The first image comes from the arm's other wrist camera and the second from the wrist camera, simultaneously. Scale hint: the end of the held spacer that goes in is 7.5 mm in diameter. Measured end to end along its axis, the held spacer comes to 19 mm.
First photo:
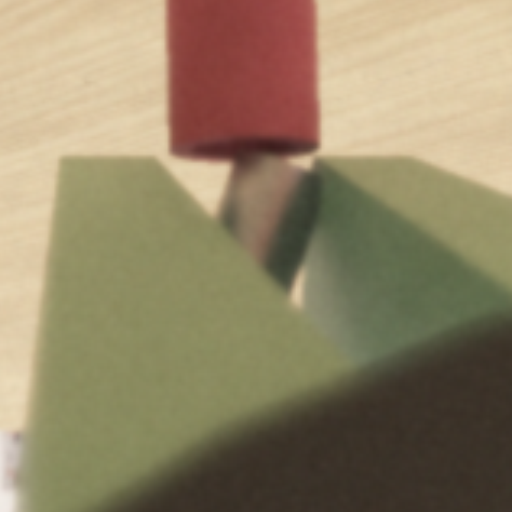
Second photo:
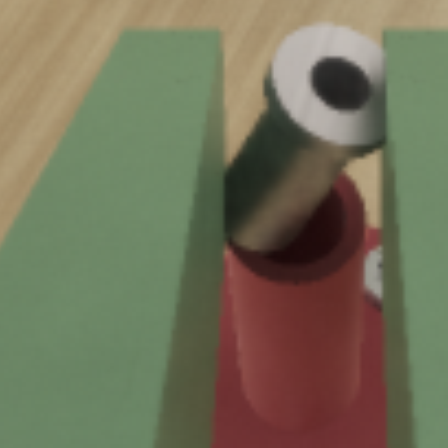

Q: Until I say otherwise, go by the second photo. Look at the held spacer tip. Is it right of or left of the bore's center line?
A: left
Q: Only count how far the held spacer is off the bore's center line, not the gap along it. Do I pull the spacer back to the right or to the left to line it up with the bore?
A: right
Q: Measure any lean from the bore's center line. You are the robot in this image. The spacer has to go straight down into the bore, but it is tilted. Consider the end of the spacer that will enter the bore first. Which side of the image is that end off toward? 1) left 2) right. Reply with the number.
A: 1
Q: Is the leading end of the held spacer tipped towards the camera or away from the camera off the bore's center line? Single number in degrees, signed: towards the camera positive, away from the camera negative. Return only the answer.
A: 1.9
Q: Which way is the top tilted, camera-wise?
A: Away from the camera.
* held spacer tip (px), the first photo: (282, 168)
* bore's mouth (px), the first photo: (244, 149)
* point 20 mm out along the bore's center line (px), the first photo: (251, 413)
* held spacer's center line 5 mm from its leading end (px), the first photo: (261, 230)
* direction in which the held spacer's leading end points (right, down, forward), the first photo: [0.34, -0.93, 0.09]
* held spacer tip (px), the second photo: (257, 209)
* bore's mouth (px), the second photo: (294, 218)
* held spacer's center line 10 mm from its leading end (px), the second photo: (299, 145)
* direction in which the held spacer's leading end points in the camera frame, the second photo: [-0.34, 0.56, 0.75]
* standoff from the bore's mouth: 1 mm
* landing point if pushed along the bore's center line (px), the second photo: (258, 217)
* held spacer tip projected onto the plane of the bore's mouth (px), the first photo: (282, 150)
